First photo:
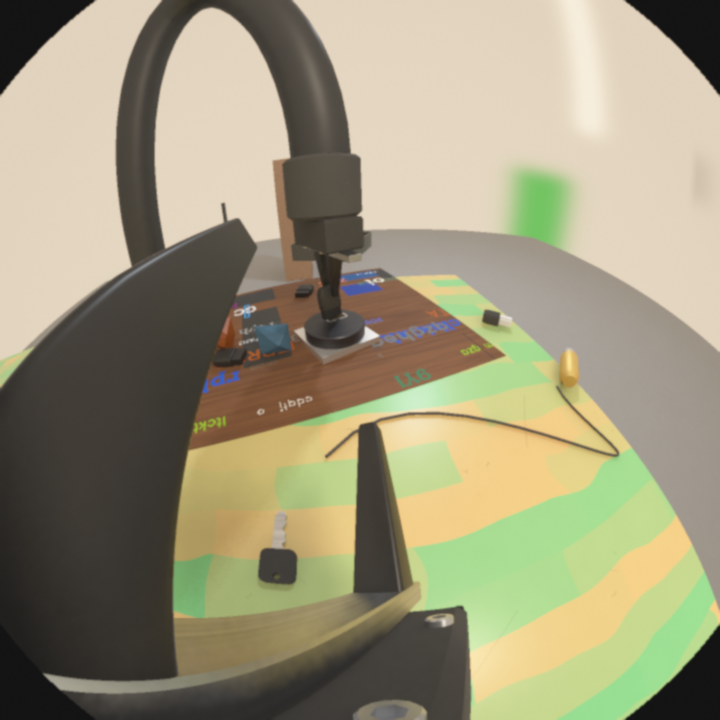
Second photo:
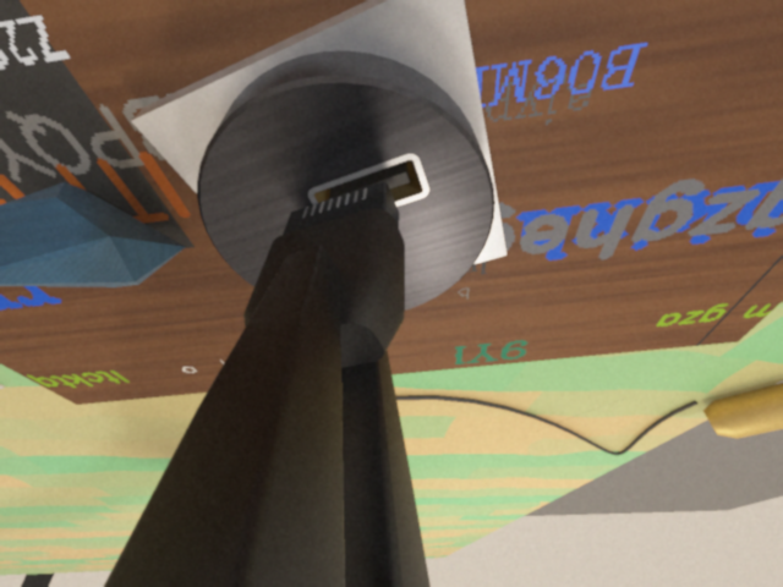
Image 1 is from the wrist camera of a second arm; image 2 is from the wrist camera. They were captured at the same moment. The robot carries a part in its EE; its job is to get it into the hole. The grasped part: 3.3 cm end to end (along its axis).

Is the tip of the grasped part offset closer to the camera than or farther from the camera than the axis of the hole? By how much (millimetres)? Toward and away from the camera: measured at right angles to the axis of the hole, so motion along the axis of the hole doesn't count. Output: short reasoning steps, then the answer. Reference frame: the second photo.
The second photo: leading end at (344, 212), hole at (368, 193)
The first photo: leading end at (332, 316), hole at (336, 317)
Let g be the gap along the axis, d the offset away from the second photo's camera, and s the offset to the right in the second photo
s ≈ -4.5 mm
In the second photo it looks 3.8 mm out along the axis: 0.56 g + 0.83 d + 0.05 s = 3.8
In the first photo it looks 1.6 mm out along the axis: 0.89 g - 0.45 d + 0.02 s = 1.6
Solving: g = 3.2 mm, d = 2.7 mm
Answer: 2.7 mm farther
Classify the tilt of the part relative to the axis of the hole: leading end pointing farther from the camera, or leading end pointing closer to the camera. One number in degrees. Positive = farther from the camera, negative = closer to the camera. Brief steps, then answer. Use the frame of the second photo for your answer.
Leading end at (344, 212)
10 mm back along its center line: (338, 245)
If it were straight, that would be at (342, 247)
The difference has a component of 1.8 px closer to the camera
At about 4.22 px/mm, that's 1.8 / 4.22 = 0.4 mm
Its back end leans asin(0.4 / 10) = 2° that way, so its leading end points farther from the camera
Answer: +2
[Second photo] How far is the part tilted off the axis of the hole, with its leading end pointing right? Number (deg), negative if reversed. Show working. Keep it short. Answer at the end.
Leading end at (344, 212)
10 mm back along its center line: (338, 245)
If it were straight, that would be at (342, 247)
The difference has a component of 4.1 px left
At about 5.69 px/mm, that's 4.1 / 5.69 = 0.7 mm
Its back end leans asin(0.7 / 10) = 4° that way, so its leading end points right
Answer: +4
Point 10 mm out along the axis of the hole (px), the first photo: (335, 308)
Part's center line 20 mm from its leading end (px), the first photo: (329, 298)
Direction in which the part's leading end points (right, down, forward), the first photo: [0.11, 0.82, 0.56]
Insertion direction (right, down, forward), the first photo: [0.03, 0.81, 0.59]
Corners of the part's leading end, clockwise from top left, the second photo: (289, 211), (386, 180), (400, 214), (308, 240)
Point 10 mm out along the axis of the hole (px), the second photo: (368, 225)
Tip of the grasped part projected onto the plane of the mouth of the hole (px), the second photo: (345, 202)
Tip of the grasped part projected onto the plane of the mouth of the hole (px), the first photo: (332, 319)
